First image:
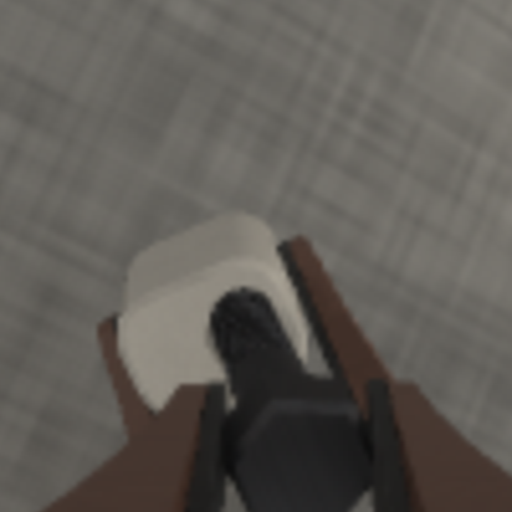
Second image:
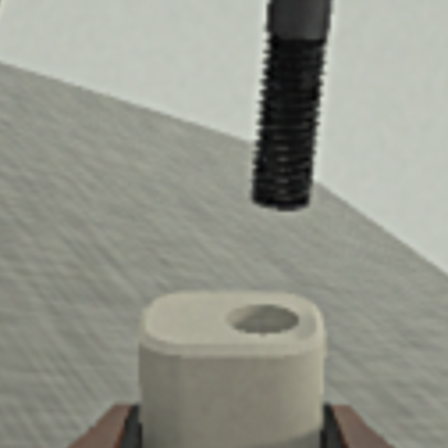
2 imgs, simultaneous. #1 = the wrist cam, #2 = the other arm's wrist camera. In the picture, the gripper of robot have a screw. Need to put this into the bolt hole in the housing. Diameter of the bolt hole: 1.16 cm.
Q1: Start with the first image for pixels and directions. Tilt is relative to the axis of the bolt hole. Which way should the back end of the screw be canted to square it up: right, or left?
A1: It should be canted left.
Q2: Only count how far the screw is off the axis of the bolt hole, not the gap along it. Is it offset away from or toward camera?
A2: Toward
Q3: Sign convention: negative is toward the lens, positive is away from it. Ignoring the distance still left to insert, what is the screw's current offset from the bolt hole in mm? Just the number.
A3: -8.3
